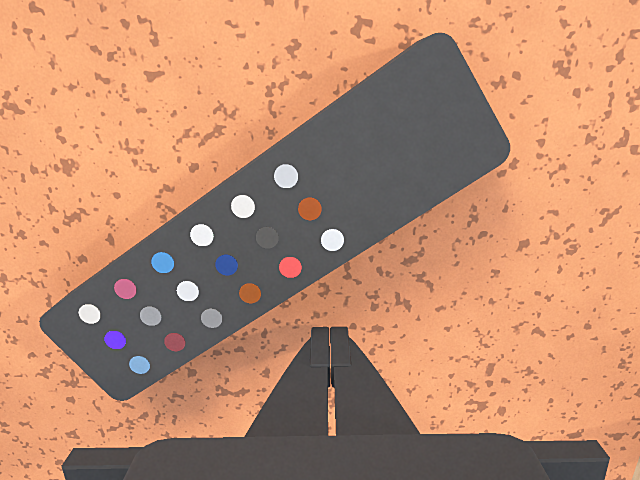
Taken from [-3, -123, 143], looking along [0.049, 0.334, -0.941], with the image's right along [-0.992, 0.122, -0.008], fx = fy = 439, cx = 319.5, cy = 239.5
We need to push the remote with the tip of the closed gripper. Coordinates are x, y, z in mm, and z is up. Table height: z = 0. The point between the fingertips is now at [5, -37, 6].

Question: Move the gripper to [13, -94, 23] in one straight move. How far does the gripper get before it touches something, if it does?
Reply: About 19 mm

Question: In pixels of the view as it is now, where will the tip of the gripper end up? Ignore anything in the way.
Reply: [281, 196]

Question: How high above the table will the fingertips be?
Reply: 23 mm
